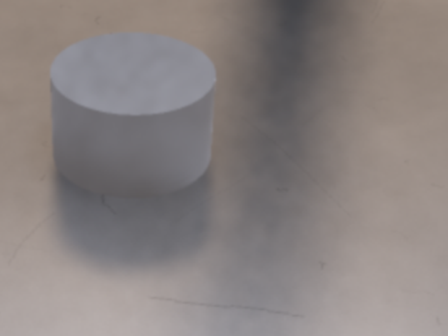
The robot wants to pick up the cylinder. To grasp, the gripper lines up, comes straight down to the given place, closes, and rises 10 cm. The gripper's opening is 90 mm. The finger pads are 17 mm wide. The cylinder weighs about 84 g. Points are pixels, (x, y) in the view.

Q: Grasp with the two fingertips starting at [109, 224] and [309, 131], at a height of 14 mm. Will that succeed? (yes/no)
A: no
